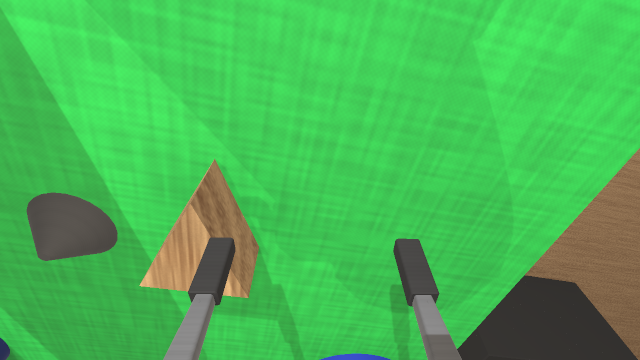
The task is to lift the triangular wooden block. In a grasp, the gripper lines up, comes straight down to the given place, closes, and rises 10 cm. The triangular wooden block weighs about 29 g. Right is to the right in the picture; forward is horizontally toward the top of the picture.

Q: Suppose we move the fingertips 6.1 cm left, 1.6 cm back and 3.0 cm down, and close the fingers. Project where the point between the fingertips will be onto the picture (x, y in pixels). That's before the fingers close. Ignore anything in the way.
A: [200, 224]

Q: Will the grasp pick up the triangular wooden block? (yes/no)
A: yes

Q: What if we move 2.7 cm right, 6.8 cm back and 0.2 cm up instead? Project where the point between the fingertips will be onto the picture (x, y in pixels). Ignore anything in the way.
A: [366, 335]

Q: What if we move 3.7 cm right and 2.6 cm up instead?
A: [419, 299]

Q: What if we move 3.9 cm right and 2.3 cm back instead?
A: [398, 278]

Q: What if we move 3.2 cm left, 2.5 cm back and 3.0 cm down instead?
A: [257, 237]
